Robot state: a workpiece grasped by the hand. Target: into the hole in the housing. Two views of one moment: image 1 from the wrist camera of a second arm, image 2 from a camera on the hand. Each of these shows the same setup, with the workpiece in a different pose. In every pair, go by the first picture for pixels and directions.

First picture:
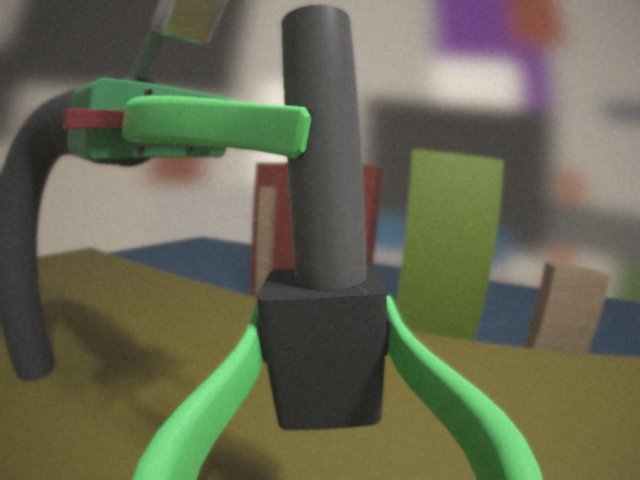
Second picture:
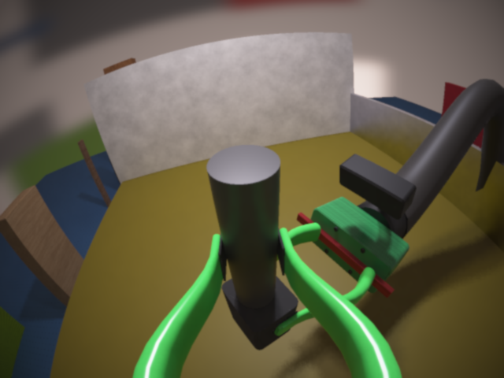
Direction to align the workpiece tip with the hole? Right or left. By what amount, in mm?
0.0 mm
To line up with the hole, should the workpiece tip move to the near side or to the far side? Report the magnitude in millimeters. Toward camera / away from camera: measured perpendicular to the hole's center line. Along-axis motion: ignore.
0.0 mm
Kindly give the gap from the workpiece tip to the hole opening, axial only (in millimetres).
0.1

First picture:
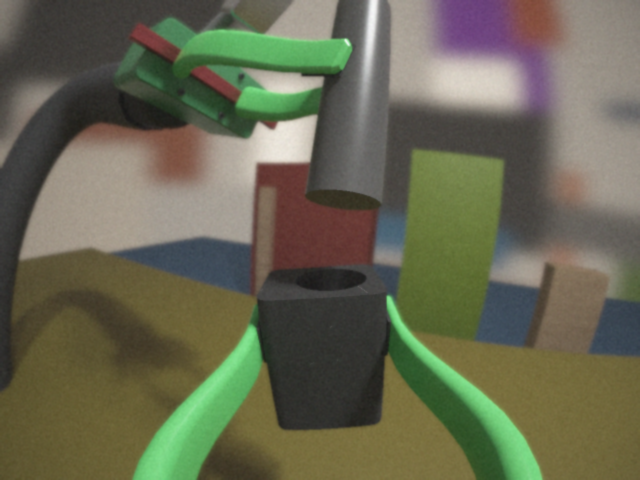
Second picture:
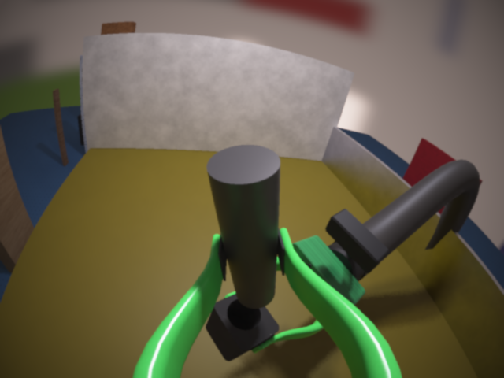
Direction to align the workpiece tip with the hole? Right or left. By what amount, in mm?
5.7 mm left
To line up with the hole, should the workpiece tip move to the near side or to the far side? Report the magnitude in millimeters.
3.6 mm to the far side
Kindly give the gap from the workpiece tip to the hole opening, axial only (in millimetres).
28.7
